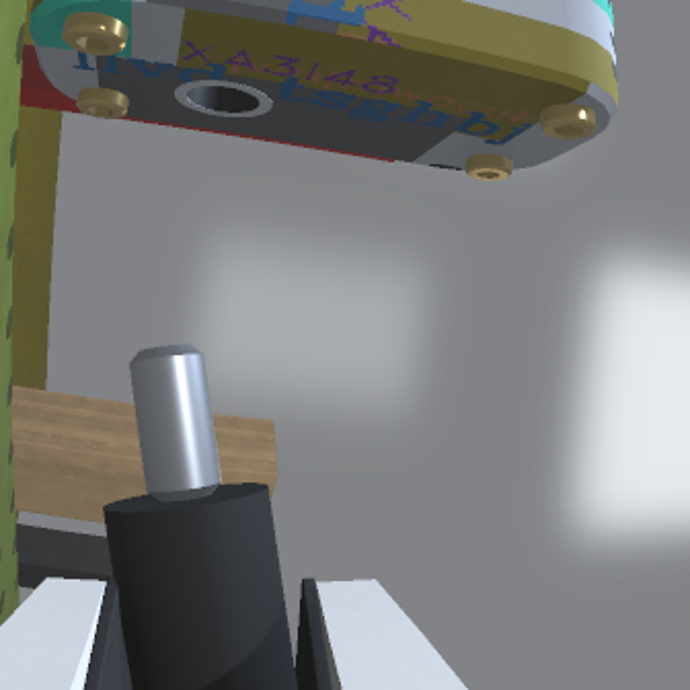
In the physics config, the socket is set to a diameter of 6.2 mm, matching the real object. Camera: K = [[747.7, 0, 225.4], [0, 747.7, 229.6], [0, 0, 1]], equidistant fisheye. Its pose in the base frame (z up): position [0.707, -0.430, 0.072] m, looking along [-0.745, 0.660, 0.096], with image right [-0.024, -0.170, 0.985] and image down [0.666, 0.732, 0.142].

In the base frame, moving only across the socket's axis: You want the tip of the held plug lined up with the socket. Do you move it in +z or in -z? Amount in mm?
+z, 2.2 mm
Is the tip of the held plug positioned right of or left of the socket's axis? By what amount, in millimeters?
Left, 1.9 mm
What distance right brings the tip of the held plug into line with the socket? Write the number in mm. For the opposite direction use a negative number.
1.9
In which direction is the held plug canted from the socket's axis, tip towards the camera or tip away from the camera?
Away
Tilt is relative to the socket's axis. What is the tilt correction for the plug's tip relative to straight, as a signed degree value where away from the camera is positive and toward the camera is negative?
-4°
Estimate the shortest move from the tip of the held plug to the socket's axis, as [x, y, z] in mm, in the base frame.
[-2.7, 3.5, 2.2]
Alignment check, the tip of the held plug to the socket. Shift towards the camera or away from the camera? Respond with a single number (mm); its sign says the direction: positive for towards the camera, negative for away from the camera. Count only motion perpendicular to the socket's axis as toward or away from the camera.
-4.5
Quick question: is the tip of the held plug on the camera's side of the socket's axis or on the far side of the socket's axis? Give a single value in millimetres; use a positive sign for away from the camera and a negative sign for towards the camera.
-4.5
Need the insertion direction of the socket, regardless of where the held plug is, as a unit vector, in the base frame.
[-0.79, -0.61, 0.00]
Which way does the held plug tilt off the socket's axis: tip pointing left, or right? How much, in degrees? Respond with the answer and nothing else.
Left, 15°
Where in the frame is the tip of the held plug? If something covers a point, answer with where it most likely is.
[165, 348]
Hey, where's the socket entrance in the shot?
[223, 99]
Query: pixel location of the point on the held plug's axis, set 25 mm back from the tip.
[213, 675]
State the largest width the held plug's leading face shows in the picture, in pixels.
52 px
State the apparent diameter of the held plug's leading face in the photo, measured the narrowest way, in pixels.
4 px
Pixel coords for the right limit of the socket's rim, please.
[259, 104]
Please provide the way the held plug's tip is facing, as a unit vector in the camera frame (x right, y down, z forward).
[-0.14, -0.96, 0.23]
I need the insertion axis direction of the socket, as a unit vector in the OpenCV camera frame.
[0.12, -0.97, 0.19]
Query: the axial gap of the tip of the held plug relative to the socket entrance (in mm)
21.2 mm
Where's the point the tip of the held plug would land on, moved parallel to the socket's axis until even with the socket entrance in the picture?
[202, 76]
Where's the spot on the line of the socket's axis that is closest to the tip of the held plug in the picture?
[190, 352]
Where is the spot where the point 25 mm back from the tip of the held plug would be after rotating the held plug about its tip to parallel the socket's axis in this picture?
[126, 668]
